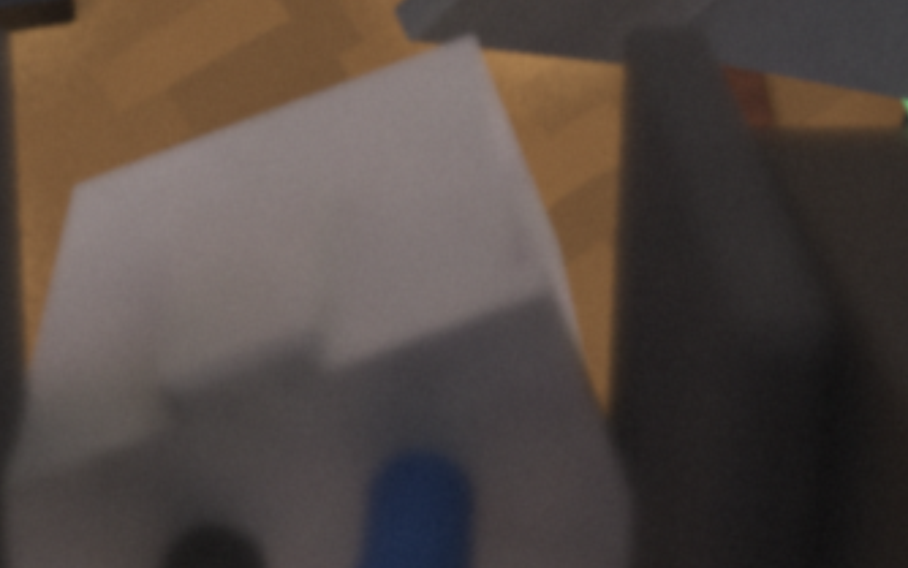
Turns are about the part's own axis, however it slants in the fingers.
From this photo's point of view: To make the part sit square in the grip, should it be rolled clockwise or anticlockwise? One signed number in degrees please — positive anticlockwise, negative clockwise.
-22
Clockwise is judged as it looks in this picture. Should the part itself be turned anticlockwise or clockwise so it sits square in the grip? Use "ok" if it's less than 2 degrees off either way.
Clockwise
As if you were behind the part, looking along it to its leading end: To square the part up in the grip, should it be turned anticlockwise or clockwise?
Clockwise
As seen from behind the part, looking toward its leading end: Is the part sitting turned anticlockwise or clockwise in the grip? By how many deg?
22 degrees anticlockwise
